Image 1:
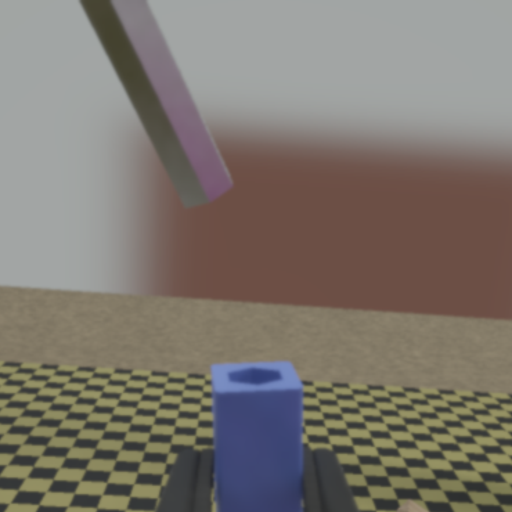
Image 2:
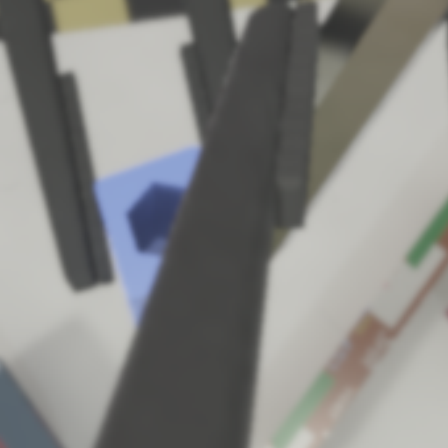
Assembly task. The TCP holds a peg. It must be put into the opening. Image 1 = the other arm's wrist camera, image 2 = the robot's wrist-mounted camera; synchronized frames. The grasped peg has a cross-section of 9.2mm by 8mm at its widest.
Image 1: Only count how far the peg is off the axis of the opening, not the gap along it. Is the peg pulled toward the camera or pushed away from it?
pushed

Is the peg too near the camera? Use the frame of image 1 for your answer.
No

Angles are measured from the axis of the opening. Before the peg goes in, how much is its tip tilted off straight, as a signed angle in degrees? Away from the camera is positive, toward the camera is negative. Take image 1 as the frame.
+17°

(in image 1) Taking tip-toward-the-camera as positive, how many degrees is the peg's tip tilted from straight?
-17 degrees

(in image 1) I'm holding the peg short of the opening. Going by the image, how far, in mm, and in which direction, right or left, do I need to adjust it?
6.6 mm, right

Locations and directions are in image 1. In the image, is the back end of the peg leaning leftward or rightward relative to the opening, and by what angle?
Leftward, 23°

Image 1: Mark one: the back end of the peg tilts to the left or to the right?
left

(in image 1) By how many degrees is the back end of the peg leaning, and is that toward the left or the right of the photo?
23°, toward the left.
